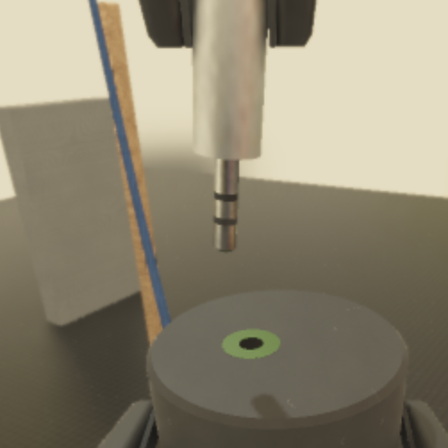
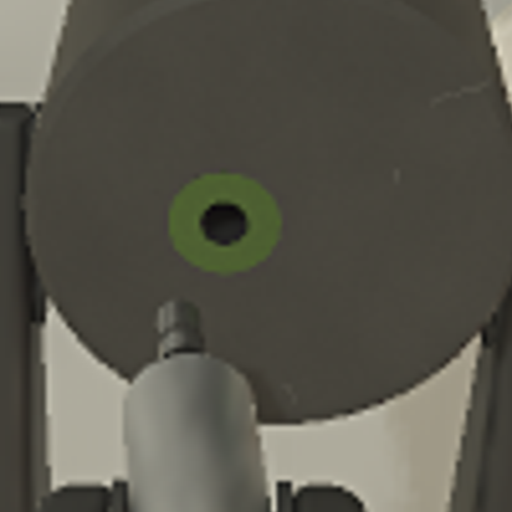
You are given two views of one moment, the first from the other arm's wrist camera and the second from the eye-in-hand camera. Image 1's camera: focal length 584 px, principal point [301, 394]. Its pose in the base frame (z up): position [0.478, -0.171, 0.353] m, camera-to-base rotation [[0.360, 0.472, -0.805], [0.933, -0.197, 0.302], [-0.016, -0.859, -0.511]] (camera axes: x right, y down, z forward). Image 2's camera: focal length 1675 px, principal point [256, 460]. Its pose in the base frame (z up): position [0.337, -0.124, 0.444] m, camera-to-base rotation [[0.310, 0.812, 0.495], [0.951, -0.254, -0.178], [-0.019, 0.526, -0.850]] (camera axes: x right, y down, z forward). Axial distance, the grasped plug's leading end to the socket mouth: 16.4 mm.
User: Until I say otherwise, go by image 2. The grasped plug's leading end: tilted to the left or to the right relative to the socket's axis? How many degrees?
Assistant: 5 degrees left
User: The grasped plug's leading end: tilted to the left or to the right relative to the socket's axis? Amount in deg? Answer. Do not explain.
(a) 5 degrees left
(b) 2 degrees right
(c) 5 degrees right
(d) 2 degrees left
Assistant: a
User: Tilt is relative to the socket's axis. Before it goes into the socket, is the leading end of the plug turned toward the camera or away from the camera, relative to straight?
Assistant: away
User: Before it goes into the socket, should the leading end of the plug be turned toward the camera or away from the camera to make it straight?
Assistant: toward
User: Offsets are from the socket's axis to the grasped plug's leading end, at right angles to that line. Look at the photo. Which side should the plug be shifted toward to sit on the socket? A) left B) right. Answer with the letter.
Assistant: B
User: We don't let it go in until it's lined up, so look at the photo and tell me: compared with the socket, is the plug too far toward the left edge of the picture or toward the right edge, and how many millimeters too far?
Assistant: Toward the left edge, 3 mm
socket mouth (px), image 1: [251, 343]
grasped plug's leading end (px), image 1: [224, 249]
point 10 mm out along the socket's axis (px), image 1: [248, 289]
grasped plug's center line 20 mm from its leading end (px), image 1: [228, 105]
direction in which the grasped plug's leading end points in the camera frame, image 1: [-0.09, 0.84, 0.54]
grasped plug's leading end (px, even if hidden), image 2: [178, 316]
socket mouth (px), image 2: [224, 223]
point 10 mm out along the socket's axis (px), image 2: [221, 281]
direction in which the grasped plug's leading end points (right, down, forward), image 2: [-0.09, -0.56, 0.83]
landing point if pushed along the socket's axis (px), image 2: [187, 217]
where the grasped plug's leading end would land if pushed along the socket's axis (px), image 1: [232, 342]
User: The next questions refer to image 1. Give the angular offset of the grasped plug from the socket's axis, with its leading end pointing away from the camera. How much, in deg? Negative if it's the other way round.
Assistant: -2
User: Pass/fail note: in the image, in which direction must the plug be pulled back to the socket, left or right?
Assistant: Right
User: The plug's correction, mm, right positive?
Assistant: 3 mm
